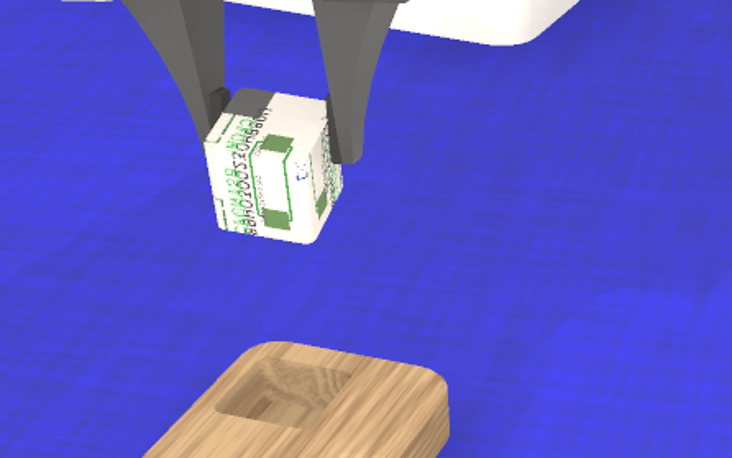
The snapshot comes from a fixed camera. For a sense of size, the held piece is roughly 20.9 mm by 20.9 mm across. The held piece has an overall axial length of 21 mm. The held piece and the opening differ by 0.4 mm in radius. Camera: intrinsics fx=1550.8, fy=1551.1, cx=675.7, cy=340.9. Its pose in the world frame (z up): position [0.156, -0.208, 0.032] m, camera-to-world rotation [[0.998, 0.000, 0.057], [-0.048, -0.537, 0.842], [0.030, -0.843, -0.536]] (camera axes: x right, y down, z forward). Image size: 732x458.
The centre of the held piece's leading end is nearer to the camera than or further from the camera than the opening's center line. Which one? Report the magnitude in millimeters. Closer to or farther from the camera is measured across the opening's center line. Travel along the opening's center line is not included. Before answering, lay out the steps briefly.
Bottom at x=281, y=204, opening at x=283, y=391
Gap along the axis ≈ 29.5 mm
Pushed straight in, it lands at x=295, y=323
Its miss has a component of 65.7 px further from the camera
Scale that way ≈ 2.51 px/mm
Offset = 65.7 / 2.51 = 26.2 mm
So: 26.2 mm further

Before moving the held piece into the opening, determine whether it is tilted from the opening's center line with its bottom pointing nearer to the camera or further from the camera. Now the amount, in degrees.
13 degrees further

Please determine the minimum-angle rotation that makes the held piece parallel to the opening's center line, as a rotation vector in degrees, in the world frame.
[-13, -2, 0]

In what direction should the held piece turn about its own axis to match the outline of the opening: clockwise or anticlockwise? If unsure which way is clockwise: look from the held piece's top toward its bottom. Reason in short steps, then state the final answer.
Across its bottom, its midline runs from x=233, y=196 to x=329, y=213
Matched to the opening, that would run from x=236, y=193 to x=327, y=216
So it's rolled about 7° anticlockwise
So: clockwise

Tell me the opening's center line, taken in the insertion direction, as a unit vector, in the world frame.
[0.00, 0.00, -1.00]

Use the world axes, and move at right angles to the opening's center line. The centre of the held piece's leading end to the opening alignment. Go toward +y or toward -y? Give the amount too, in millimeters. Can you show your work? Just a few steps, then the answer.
Move to the right ≈ -4.2 mm, along [0.98, 0.22, 0.00]
Move further from the camera ≈ -26.2 mm, along [-0.22, 0.98, 0.00]
y: -4.2 × 0.22 + -26.2 × 0.98 = -26.6 mm
So: 26.6 mm -y

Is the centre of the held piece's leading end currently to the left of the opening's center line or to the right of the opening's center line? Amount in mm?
4.2 mm right

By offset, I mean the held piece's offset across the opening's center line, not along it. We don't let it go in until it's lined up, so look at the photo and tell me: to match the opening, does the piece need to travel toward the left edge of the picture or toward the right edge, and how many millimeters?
Toward the left edge, 4.2 mm

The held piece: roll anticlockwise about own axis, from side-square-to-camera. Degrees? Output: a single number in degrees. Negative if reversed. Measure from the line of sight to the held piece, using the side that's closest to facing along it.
-25

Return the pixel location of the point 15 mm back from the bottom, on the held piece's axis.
x=273, y=148

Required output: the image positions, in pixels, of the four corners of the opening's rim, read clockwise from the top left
x=261, y=355, x=355, y=373, x=307, y=430, x=209, y=410

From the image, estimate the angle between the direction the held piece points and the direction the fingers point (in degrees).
24

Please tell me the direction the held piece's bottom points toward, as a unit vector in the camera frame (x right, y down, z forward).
[-0.07, 0.70, 0.71]
